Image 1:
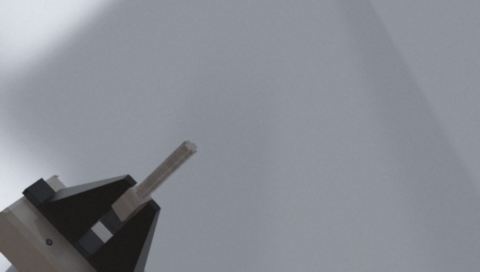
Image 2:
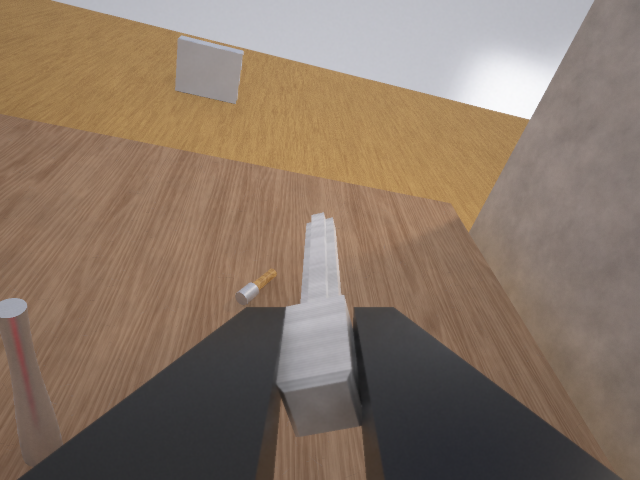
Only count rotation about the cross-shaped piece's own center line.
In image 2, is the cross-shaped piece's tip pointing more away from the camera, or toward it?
away
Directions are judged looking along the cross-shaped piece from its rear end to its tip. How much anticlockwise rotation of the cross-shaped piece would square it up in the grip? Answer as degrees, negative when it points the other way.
-13.7
